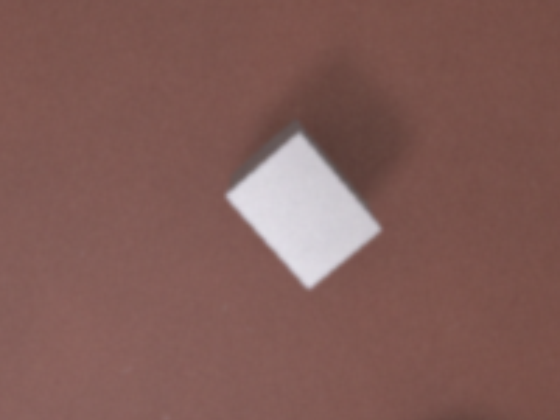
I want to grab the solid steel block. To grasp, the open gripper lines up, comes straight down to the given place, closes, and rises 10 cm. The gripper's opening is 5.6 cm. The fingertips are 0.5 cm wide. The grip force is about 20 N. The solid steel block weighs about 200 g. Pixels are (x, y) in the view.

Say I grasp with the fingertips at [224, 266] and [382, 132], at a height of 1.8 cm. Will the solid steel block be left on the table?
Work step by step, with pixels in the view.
Way in: clear.
The fingers overlap it by 1.4 cm from their tips.
Width at the pads: 2.4 cm
Once gripped, the pads press on it head-on.
Weight: about 200 g
Center of mass: [301, 200], 0.1 cm horizontally from the middle of where it's gripped
The pads can hold that.
Answer: No.
